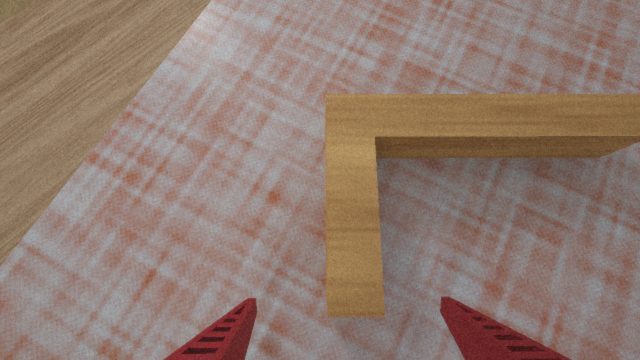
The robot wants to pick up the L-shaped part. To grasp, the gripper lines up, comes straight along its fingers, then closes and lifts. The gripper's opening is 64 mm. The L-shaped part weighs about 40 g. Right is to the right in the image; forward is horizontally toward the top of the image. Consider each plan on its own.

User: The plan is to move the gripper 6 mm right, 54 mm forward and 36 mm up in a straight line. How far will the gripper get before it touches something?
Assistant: All the way

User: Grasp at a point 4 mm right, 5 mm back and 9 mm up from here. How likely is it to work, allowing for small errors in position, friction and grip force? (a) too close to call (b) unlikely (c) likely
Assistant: a

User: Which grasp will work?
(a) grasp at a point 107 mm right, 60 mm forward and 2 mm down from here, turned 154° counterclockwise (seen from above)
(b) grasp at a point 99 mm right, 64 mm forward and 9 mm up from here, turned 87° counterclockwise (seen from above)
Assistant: (b)

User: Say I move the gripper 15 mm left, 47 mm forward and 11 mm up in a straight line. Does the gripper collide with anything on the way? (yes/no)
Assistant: no

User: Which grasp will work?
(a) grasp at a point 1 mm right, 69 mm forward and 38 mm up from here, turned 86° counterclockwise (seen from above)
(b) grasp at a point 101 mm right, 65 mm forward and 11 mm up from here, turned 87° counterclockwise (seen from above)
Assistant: (b)

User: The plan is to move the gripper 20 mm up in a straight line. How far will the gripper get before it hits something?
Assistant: All the way

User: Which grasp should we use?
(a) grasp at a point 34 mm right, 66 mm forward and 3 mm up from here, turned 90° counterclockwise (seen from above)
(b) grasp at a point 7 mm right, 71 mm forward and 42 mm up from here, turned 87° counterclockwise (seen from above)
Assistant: (a)

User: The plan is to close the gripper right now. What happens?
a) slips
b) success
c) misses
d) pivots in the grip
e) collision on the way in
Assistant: b

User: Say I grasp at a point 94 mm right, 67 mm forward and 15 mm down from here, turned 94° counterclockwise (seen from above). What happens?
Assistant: A finger hits the table on the way in.
